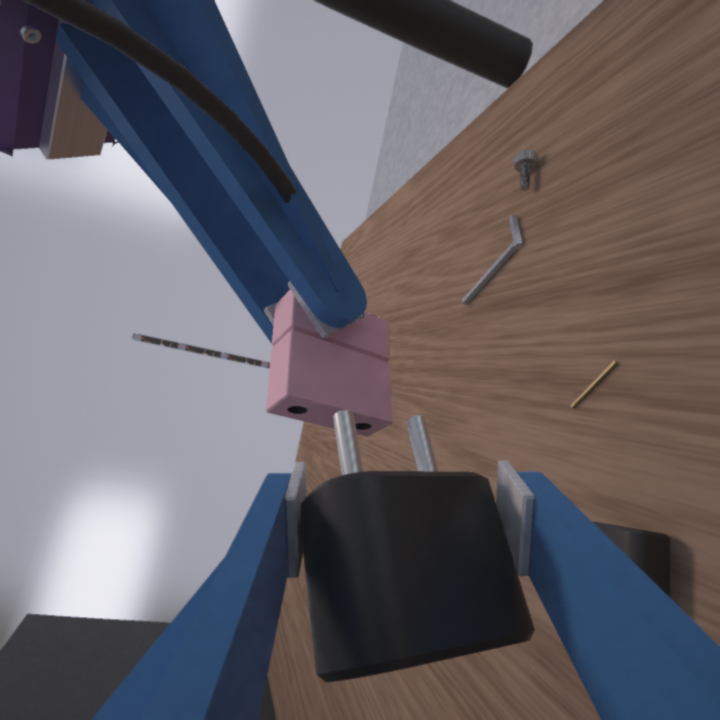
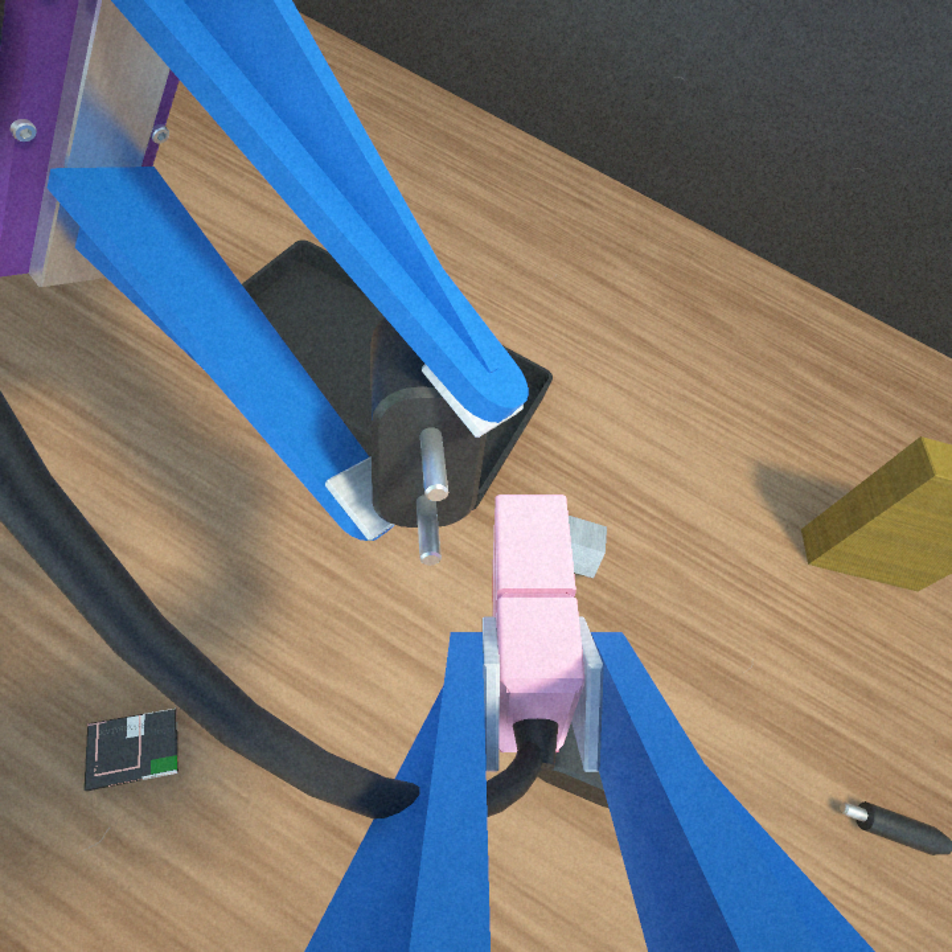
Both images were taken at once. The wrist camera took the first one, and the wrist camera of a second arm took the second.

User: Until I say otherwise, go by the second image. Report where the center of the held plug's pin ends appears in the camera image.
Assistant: (433, 529)
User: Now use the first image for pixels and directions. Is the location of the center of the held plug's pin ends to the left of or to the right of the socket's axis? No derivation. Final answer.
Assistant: Right
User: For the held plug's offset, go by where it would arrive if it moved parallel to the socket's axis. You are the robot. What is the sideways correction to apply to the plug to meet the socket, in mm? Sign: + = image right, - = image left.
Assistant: -11.7 mm
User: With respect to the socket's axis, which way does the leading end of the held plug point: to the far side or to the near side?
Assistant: Far side
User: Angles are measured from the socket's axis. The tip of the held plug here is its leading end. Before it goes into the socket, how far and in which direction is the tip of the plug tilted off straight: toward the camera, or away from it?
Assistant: 1.7° away from the camera
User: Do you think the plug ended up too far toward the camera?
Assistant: Yes
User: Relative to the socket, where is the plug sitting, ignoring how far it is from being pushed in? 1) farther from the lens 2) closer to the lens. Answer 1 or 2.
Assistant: 2
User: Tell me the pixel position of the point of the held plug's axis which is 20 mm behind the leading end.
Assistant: (399, 504)
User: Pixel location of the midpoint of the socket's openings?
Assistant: (331, 418)
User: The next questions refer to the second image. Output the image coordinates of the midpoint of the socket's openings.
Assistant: (525, 543)
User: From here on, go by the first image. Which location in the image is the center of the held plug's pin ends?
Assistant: (380, 415)
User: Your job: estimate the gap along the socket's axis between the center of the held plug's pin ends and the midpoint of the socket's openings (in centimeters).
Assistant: 0.47
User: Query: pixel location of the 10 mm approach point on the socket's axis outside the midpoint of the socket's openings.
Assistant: (330, 457)
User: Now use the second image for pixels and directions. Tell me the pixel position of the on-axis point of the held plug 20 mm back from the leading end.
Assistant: (427, 458)
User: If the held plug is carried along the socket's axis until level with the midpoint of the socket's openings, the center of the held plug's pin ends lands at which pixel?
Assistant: (432, 550)
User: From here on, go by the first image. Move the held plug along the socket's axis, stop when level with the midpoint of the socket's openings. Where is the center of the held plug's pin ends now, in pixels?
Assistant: (379, 396)
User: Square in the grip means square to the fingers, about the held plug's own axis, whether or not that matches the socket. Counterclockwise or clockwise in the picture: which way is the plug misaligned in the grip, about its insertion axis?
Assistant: clockwise
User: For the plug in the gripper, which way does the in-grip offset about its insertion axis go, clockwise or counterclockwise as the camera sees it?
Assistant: clockwise
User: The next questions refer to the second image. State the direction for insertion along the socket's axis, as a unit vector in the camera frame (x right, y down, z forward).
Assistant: [0.00, 0.79, -0.62]
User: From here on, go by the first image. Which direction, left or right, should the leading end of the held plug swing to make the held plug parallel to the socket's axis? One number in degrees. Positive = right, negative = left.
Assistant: 9.3
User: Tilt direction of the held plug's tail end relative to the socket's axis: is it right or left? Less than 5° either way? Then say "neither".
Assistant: Right
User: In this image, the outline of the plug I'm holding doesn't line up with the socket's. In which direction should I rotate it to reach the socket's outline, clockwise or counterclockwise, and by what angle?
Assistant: Clockwise, 6.4°.
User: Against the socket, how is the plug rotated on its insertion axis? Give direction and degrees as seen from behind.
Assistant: Anticlockwise 6.4°
